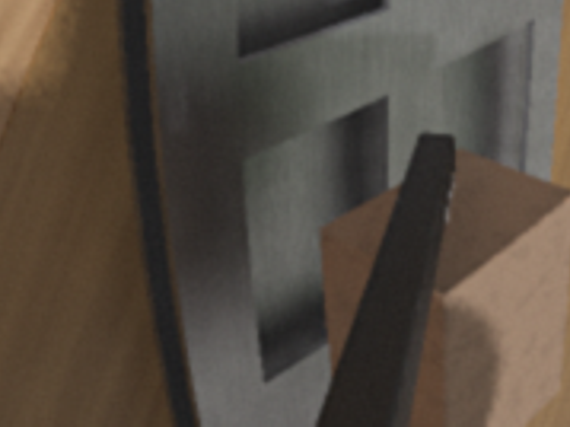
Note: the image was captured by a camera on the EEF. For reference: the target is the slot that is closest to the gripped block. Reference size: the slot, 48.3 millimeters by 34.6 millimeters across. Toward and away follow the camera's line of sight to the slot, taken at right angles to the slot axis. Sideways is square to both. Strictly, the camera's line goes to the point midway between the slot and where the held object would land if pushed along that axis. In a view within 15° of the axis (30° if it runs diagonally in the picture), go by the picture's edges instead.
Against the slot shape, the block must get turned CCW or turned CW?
CW
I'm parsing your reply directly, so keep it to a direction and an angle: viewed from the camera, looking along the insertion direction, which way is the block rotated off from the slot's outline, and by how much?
counterclockwise 2°
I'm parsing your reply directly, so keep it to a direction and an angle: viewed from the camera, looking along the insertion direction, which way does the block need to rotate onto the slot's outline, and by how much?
clockwise 2°
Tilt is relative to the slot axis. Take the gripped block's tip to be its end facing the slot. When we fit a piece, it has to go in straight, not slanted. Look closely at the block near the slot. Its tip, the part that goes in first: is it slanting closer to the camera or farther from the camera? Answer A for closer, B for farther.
B
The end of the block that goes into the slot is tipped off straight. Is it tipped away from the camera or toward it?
away
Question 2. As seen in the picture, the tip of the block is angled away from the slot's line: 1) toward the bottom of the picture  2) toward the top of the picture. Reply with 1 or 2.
2
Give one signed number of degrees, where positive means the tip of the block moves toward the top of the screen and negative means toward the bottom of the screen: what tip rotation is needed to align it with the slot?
-3
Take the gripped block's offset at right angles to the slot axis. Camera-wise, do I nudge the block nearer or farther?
farther
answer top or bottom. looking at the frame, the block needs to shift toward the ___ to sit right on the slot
top
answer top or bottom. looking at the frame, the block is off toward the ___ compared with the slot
bottom
